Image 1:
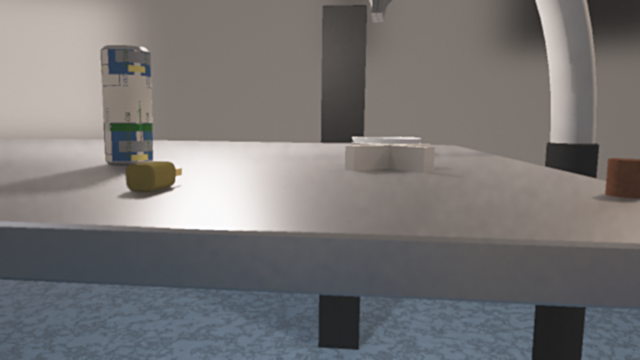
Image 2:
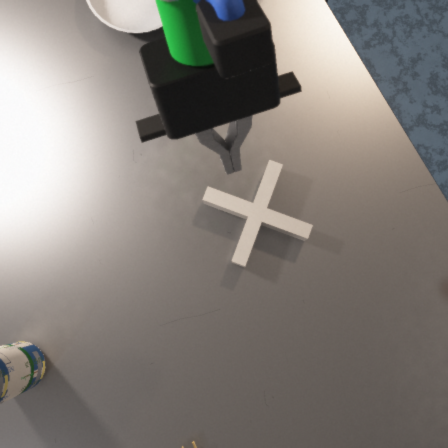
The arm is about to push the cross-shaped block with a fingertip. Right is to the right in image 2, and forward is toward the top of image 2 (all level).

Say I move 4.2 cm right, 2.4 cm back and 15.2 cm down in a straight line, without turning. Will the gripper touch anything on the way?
Yes
